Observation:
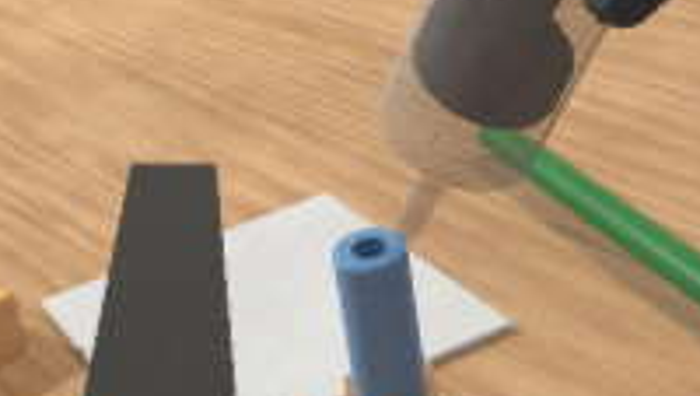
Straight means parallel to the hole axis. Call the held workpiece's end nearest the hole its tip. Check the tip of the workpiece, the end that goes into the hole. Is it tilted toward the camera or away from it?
Away from it
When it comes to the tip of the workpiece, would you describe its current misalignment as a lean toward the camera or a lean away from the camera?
Away
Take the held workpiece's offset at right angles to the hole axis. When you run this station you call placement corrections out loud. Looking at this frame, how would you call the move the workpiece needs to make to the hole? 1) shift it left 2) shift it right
1
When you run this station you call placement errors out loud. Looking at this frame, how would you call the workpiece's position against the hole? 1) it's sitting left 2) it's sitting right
2
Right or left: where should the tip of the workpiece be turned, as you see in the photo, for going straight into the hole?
right
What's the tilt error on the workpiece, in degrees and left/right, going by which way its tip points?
22° left
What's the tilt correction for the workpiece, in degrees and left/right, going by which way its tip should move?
22° right
